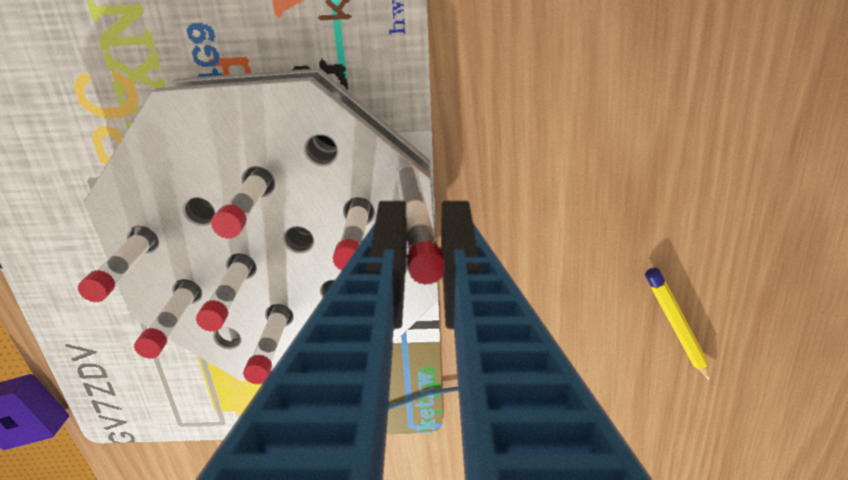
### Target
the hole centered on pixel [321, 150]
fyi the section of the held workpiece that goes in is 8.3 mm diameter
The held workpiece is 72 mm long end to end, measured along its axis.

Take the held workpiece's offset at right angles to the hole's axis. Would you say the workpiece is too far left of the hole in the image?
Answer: No
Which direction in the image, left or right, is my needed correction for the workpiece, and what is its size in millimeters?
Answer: Left, 34.6 mm
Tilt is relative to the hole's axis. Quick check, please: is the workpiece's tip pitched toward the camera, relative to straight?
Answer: No
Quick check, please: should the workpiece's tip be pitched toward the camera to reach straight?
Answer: Yes
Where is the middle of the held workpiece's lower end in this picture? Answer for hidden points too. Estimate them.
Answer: (406, 173)
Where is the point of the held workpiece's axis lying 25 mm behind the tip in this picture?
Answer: (412, 199)
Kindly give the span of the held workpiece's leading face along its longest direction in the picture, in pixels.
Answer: 19
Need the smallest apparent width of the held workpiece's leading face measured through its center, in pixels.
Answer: 18
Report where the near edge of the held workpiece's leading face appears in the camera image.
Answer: (409, 164)
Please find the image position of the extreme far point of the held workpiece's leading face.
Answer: (404, 182)
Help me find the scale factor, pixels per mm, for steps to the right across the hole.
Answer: 2.6
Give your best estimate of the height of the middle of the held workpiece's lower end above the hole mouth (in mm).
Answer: 8.4
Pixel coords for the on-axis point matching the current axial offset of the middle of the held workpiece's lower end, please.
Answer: (317, 157)
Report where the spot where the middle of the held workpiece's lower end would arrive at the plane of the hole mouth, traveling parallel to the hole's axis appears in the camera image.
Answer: (407, 166)
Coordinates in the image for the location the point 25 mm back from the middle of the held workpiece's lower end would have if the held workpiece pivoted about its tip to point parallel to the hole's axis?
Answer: (404, 199)
